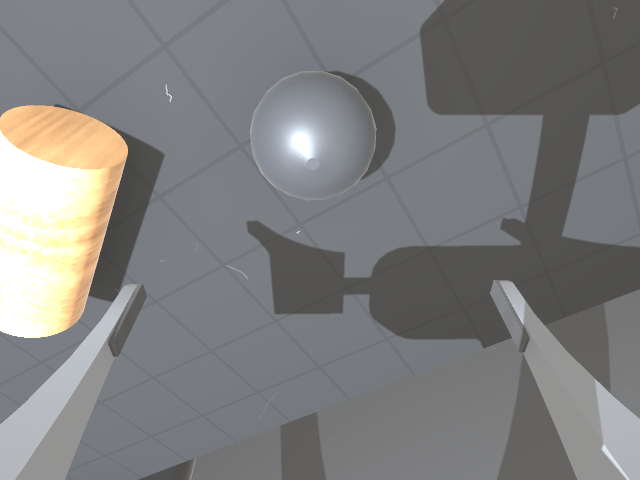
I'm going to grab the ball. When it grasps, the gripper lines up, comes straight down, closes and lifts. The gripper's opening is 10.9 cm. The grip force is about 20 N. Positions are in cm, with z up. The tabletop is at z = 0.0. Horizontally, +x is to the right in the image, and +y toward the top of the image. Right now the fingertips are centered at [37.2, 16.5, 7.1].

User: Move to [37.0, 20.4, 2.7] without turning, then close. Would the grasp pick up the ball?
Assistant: Yes

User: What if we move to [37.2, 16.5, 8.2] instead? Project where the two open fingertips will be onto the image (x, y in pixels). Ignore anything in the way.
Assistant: [133, 313] and [503, 310]

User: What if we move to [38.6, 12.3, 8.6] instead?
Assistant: [201, 410] and [521, 407]

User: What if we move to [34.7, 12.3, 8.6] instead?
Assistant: [86, 410] and [405, 407]

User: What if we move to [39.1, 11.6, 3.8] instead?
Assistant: [237, 323] and [484, 320]

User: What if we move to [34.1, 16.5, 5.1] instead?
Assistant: [76, 252] and [385, 249]

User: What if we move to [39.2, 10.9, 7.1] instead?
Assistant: [230, 398] and [511, 395]

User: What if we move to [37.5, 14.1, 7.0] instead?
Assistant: [169, 338] and [482, 335]
